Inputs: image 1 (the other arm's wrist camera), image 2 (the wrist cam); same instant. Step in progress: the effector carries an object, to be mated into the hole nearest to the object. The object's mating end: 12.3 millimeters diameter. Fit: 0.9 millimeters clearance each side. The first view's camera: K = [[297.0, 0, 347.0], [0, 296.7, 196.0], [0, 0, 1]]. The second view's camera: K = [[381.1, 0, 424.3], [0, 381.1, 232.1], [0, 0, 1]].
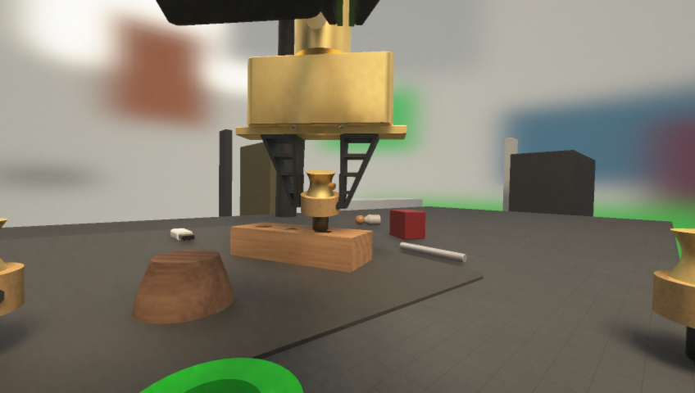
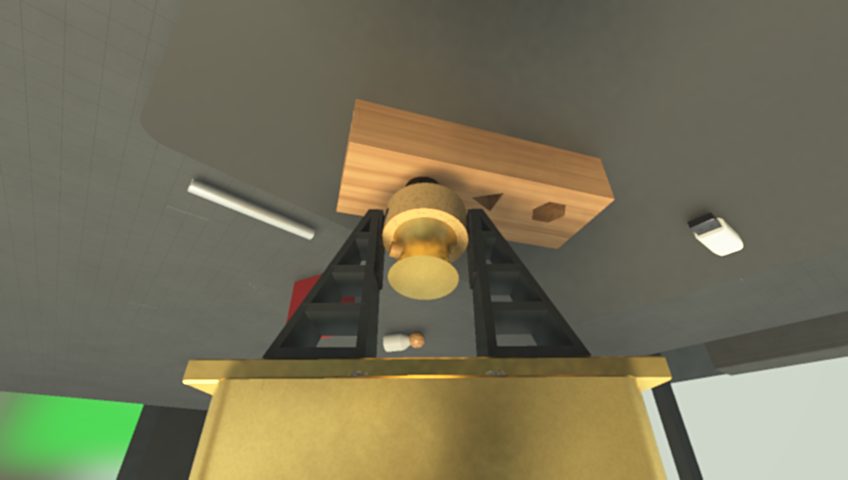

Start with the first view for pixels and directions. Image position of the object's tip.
[320, 228]

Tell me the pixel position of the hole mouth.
[322, 231]

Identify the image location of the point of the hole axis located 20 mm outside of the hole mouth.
[323, 205]

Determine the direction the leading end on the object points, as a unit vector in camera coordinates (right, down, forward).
[-0.03, 0.97, 0.23]

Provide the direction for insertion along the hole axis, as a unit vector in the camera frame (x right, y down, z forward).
[-0.02, 1.00, 0.03]

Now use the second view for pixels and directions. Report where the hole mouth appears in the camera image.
[422, 188]

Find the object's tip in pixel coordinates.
[427, 190]

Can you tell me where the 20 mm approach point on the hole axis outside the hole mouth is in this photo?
[422, 229]

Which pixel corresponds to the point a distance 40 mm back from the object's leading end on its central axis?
[423, 268]

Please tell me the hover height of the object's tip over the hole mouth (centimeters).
0.2 cm

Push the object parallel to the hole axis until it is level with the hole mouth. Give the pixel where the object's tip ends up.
[427, 186]

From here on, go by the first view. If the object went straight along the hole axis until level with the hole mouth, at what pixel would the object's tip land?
[320, 231]

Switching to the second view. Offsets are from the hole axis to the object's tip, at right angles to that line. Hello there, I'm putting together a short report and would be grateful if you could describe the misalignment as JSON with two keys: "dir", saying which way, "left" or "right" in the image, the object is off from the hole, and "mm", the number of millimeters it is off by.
{"dir": "right", "mm": 2}

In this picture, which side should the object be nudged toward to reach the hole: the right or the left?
It should be nudged toward the left.

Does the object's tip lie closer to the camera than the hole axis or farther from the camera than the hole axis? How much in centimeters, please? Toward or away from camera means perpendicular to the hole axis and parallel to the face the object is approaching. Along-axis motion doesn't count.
Closer, 0.1 cm

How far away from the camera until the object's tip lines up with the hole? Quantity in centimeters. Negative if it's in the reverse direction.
0.1

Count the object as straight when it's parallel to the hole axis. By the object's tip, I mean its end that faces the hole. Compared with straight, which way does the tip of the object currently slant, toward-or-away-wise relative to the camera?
Away from the camera

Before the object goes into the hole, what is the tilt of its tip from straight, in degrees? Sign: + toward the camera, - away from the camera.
-12°
